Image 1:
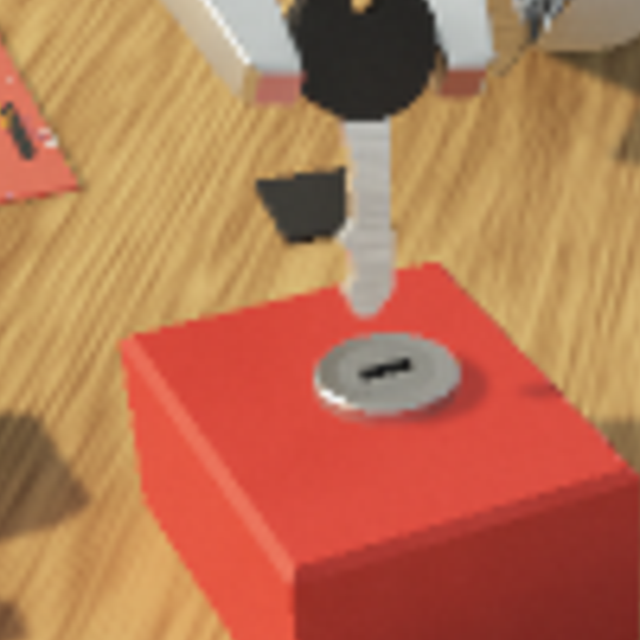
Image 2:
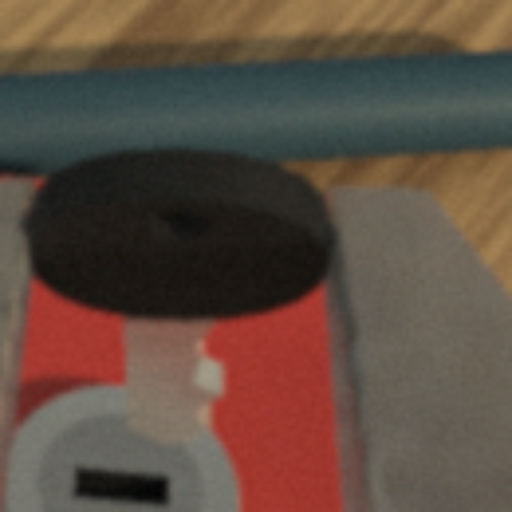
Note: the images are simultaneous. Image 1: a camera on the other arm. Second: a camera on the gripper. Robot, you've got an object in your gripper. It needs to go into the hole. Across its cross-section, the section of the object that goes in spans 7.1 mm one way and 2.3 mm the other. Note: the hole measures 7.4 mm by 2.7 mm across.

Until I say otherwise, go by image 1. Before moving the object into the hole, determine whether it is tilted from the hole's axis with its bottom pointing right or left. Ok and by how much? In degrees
Left, 4°

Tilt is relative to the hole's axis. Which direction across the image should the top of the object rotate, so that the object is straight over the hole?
Left

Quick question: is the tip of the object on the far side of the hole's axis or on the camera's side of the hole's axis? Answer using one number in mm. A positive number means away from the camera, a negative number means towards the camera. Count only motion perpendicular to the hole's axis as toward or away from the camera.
-0.8

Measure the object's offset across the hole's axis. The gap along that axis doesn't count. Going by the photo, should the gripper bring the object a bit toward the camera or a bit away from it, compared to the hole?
A bit away from the camera, 0.8 mm.

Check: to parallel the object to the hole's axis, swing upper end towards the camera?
Yes
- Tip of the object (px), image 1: (363, 314)
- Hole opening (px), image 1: (386, 369)
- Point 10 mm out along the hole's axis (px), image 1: (382, 303)
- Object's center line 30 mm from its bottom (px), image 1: (361, 78)
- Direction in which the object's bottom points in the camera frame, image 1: [-0.06, 0.92, 0.40]
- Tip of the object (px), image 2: (175, 428)
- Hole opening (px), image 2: (121, 487)
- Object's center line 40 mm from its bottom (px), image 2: (180, 199)
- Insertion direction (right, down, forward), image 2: [-0.17, 0.73, 0.67]
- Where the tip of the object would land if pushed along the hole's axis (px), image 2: (155, 492)
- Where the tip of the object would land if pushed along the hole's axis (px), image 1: (367, 373)
